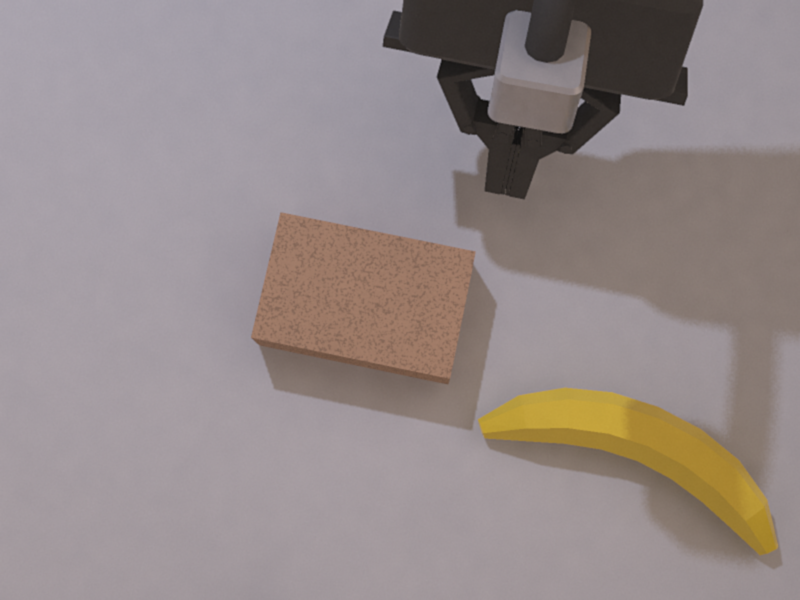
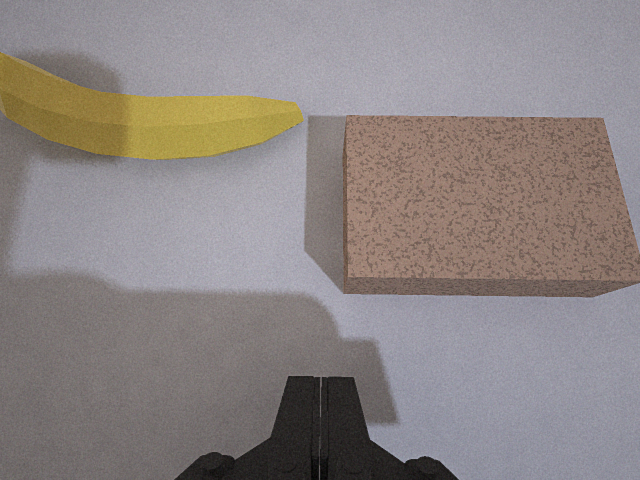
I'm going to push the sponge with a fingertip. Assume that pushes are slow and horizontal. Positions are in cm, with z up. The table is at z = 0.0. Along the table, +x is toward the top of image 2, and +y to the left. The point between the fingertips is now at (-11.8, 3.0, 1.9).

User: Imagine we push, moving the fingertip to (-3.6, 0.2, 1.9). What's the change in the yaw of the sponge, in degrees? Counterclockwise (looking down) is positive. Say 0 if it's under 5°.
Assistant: -42

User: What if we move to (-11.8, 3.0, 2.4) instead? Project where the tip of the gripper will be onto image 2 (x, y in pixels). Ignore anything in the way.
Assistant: (320, 403)

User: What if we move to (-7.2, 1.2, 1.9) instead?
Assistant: (372, 254)
